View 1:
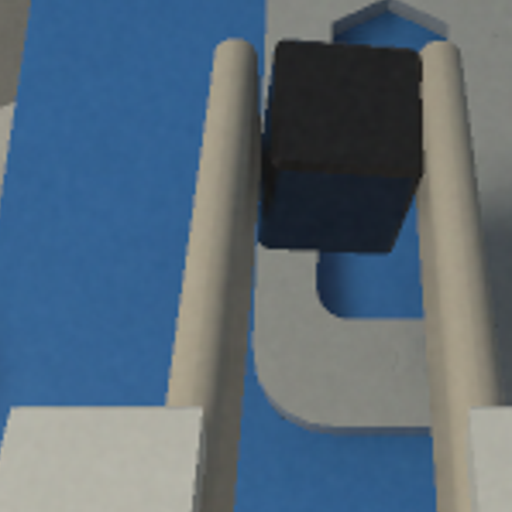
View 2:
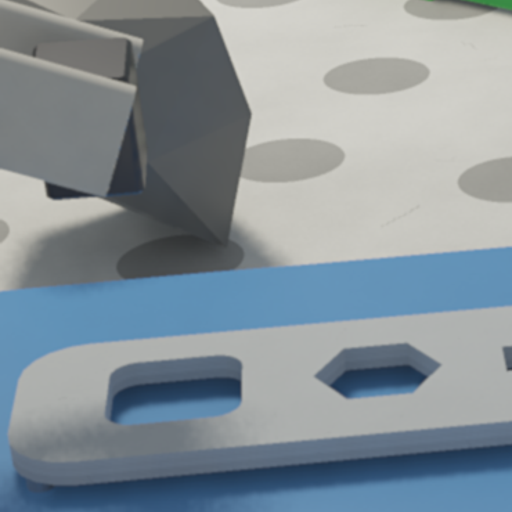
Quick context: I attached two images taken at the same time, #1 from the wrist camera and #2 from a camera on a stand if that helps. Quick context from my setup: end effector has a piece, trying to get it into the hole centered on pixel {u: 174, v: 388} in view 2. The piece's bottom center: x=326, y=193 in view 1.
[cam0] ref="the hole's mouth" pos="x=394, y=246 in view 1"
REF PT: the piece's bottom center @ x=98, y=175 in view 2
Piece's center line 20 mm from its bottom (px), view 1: x=346, y=116
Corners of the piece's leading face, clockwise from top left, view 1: x=267, y=136, x=385, y=143, x=387, y=251, x=263, y=245
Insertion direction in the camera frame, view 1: [-0.03, 0.50, 0.87]
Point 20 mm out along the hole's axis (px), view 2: x=161, y=290
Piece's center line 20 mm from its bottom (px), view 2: x=82, y=75
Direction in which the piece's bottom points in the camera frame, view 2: [0.03, 0.83, 0.55]
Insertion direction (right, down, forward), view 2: [0.05, 0.89, 0.45]
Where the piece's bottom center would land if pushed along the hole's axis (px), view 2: x=125, y=367
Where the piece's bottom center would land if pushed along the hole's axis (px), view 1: x=327, y=301
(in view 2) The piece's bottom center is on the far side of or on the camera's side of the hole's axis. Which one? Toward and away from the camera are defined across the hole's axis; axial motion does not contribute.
Far side
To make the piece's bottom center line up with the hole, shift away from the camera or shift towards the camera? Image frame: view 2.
Towards
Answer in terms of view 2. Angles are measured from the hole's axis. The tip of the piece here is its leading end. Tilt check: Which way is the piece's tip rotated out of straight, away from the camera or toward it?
The tip is rotated 7° away from the camera.
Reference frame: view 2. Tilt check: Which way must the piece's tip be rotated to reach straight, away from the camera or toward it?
The tip must be rotated 7° toward the camera.
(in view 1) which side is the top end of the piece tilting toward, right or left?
right
